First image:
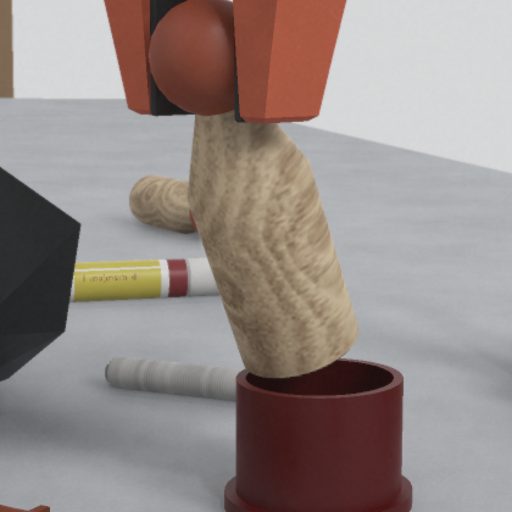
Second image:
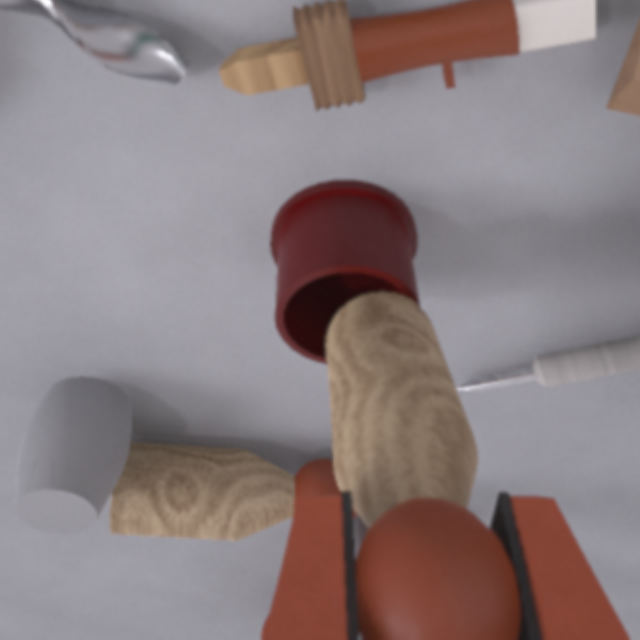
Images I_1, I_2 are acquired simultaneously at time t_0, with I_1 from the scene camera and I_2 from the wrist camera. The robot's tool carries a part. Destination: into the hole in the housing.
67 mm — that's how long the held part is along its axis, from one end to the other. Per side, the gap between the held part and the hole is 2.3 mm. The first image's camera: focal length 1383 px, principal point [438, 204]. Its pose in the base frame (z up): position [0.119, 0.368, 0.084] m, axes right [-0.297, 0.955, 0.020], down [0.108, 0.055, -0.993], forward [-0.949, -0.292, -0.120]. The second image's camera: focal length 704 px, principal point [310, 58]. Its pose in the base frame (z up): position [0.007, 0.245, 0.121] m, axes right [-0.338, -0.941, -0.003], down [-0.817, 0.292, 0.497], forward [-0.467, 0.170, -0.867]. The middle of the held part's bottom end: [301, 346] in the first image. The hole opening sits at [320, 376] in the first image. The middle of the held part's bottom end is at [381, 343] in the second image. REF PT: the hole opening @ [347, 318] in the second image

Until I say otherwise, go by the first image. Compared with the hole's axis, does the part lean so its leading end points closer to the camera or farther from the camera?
farther
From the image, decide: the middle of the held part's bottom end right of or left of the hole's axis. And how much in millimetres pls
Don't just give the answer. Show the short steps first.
Leading end at [301, 346], hole at [320, 376]
Gap along the axis ≈ 4.2 mm
Pushed straight in, it lands at [301, 368]
Its miss has a component of 18.8 px left
Scale that way ≈ 5.54 px/mm
Offset = 18.8 / 5.54 = 3.4 mm
So: 3.4 mm left
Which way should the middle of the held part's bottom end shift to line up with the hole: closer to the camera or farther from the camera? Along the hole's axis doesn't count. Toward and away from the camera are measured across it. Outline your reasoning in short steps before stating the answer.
The first image: leading end at [301, 346], hole at [320, 376]
The second image: leading end at [381, 343], hole at [347, 318]
Let g be the gap along the axis, d the offset away from the first image's camera, and s the offset to the right in the first image
s ≈ -3.4 mm
In the first image it looks 5.5 mm out along the axis: 0.97 g + 0.24 d = 5.5
In the second image it looks 6.4 mm across the axis (right is positive): 0.62 d - 0.78 s = 6.4
Solving: g = 4.2 mm, d = 6.0 mm
So: closer
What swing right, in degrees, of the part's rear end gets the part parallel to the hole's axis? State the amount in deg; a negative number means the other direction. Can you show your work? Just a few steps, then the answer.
Leading end at [301, 346]
50 mm back along its center line: [221, 96]
If it were straight, that would be at [303, 71]
The difference has a component of 78.8 px left
At about 5.81 px/mm, that's 78.8 / 5.81 = 13.6 mm
Its rear end leans asin(13.6 / 50) = 16° that way, so its leading end points right
So: 16
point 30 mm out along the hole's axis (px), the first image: [321, 210]
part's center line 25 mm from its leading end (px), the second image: [397, 422]
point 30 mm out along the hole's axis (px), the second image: [355, 466]
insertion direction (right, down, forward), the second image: [0.00, -0.50, 0.87]
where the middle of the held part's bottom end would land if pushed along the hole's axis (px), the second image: [379, 325]
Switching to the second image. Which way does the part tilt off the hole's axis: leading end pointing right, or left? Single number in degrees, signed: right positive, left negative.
-3
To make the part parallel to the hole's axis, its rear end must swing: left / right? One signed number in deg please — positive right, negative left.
-3
